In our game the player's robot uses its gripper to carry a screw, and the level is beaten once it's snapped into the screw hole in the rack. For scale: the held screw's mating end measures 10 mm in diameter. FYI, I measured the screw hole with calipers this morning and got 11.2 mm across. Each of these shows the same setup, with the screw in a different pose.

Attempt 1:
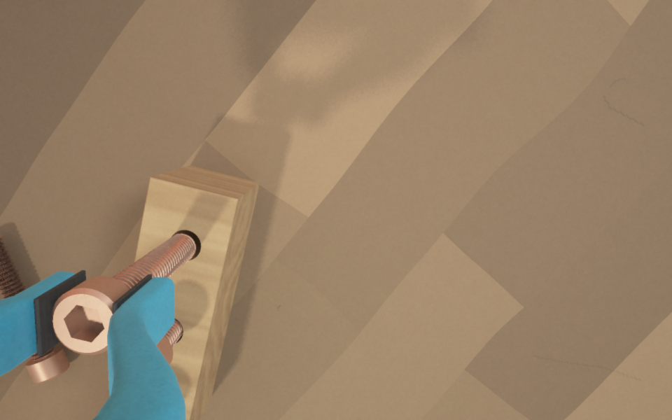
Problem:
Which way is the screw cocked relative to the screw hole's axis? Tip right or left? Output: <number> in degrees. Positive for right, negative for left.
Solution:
0
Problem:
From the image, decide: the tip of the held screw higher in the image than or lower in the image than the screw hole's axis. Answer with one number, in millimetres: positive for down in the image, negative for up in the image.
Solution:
0.0
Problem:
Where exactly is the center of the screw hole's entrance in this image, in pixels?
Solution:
x=185, y=245
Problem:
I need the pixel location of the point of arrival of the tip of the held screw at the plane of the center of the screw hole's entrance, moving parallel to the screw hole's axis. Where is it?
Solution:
x=184, y=245
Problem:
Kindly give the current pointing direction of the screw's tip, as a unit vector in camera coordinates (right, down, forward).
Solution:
[0.01, -0.18, 0.98]
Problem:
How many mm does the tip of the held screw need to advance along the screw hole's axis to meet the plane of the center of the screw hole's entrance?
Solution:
2.2 mm

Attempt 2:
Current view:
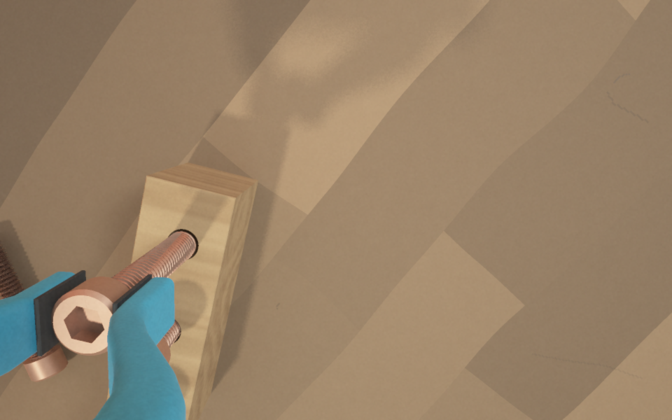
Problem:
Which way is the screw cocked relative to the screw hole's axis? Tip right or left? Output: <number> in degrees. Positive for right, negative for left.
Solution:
0
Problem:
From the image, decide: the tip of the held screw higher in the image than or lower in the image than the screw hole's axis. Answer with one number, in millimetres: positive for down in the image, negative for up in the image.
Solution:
0.0
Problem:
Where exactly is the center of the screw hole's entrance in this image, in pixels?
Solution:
x=182, y=244
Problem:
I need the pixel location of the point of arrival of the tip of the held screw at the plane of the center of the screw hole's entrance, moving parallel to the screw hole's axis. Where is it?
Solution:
x=182, y=244
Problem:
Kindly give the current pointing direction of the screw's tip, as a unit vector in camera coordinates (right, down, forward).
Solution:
[0.01, -0.20, 0.98]
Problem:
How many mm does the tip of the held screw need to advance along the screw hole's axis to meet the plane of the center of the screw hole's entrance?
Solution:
0.2 mm

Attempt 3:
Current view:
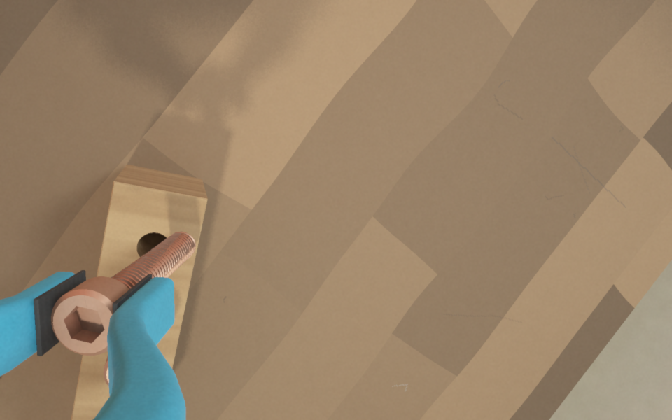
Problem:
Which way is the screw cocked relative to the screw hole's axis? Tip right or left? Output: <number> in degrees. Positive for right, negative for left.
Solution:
18
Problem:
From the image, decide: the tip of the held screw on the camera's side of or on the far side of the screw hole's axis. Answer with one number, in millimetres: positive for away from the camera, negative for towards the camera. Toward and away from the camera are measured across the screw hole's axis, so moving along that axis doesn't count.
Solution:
-2.9
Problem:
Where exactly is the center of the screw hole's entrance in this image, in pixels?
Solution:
x=153, y=247
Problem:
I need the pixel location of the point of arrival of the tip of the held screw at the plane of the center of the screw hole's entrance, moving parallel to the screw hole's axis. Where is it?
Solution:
x=182, y=241
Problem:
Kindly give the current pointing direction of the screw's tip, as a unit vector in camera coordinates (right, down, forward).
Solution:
[0.01, -0.20, 0.98]
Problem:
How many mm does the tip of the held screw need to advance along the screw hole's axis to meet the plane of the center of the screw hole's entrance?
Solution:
4.3 mm

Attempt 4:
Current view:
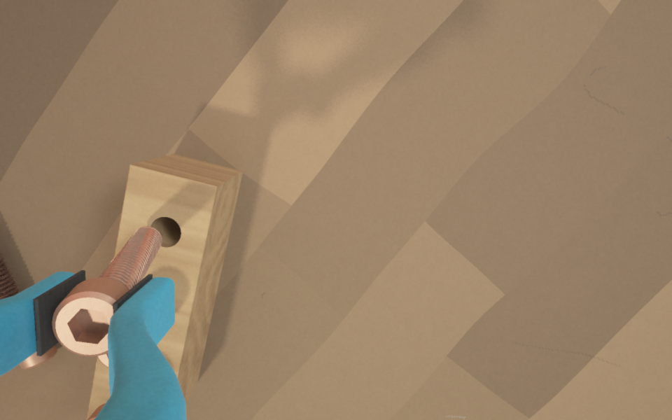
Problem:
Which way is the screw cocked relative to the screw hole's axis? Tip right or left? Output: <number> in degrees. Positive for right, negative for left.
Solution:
-11
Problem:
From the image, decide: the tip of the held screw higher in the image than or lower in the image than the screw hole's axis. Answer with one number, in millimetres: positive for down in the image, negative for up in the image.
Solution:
1.1
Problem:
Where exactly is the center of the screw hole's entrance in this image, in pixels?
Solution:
x=165, y=232
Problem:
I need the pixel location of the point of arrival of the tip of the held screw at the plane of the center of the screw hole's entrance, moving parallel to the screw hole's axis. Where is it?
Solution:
x=154, y=235
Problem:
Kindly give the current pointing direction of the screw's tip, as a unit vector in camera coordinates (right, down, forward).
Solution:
[-0.18, -0.23, 0.96]
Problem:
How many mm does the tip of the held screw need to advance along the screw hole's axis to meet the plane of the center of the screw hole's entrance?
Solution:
6.2 mm

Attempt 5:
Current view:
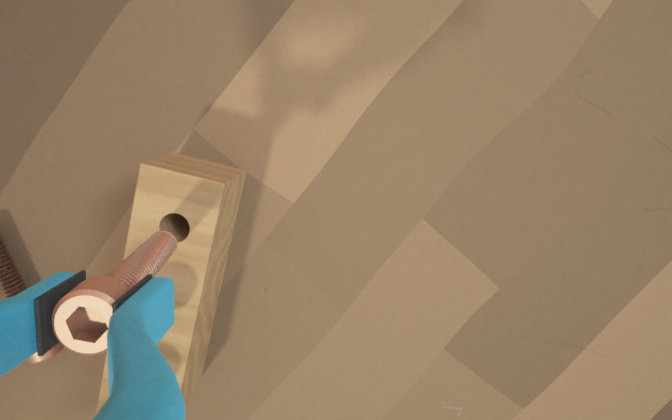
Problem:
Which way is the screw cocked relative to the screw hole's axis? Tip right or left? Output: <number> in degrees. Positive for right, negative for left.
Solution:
-5
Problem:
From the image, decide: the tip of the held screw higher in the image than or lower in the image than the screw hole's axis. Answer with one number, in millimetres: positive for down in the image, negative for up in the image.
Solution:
2.9
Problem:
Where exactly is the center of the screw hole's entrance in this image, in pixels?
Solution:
x=174, y=228
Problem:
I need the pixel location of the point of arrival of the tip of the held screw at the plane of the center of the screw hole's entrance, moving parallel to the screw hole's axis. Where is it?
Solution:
x=174, y=235
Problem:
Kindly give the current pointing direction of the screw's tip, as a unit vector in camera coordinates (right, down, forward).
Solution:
[-0.10, -0.20, 0.97]
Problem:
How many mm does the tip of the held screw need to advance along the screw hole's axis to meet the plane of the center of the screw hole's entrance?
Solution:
12.2 mm

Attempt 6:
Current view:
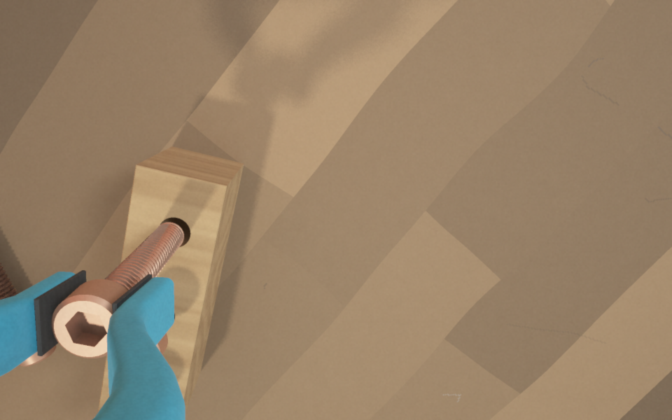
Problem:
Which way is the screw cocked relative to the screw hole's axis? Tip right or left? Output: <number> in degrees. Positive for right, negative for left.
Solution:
0
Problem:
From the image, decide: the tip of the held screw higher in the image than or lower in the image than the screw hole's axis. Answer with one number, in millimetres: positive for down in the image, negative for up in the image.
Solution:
0.0
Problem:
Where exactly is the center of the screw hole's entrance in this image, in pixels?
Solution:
x=174, y=232
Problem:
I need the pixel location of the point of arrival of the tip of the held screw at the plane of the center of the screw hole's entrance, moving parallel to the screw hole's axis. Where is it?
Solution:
x=172, y=232
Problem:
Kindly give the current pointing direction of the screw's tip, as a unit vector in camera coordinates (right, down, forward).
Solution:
[-0.05, -0.26, 0.96]
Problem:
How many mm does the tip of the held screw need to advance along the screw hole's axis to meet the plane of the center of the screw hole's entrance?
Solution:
3.1 mm

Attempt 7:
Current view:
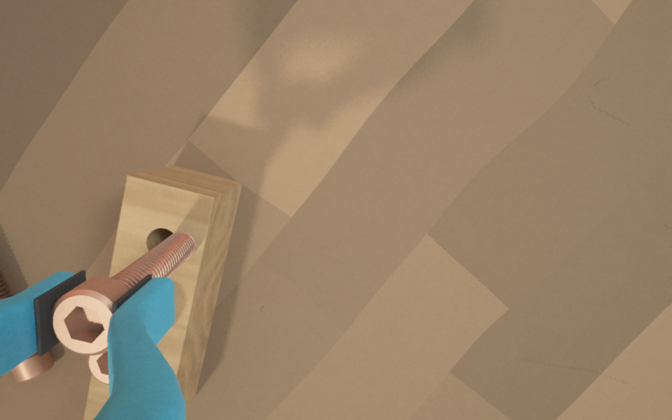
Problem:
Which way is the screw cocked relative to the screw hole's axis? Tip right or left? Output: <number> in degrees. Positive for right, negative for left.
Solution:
-1
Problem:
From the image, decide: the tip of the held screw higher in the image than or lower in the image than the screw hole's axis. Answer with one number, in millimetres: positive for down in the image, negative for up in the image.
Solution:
-0.2
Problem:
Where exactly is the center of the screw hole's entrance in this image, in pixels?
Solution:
x=162, y=243
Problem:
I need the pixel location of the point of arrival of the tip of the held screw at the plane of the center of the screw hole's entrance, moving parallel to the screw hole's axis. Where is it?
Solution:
x=184, y=243
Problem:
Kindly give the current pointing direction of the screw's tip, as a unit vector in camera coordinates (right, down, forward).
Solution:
[0.01, -0.20, 0.98]
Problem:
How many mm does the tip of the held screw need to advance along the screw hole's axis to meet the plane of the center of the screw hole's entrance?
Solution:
2.1 mm

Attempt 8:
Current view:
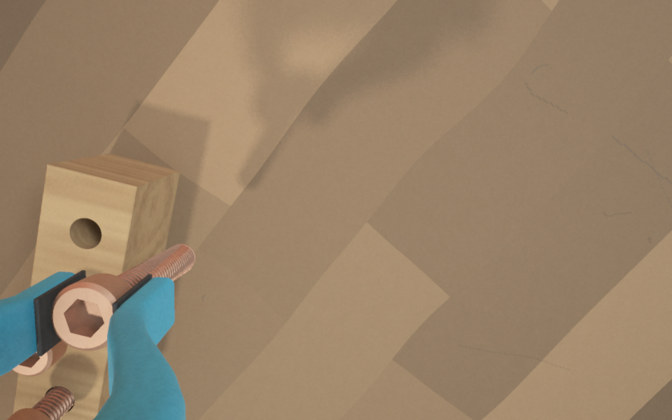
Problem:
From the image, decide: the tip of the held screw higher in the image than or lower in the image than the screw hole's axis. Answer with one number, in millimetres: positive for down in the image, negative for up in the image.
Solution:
8.3
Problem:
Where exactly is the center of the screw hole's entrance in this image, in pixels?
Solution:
x=85, y=233
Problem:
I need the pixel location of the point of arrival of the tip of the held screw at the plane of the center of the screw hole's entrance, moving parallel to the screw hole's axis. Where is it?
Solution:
x=183, y=256
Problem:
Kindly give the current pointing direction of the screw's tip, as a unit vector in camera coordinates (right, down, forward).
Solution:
[0.00, -0.11, 0.99]
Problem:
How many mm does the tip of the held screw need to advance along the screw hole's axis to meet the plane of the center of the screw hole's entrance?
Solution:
0.9 mm
